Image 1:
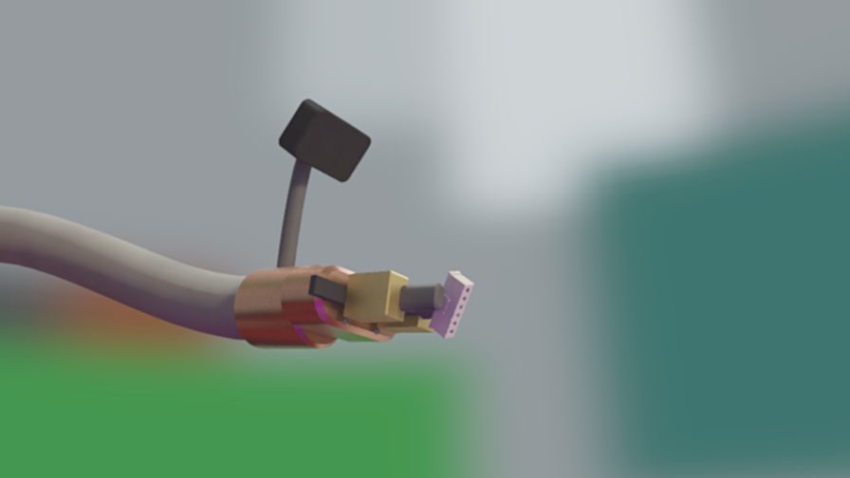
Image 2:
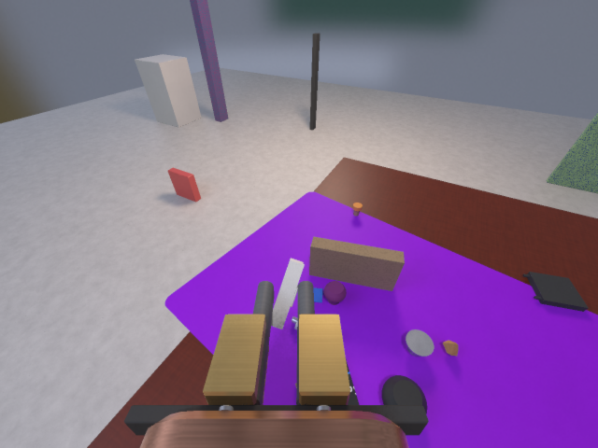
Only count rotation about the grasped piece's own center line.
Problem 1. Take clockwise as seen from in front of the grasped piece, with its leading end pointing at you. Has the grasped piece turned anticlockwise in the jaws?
yes
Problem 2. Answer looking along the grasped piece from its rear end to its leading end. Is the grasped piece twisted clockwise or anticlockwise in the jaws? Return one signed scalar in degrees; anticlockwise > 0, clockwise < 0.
-19
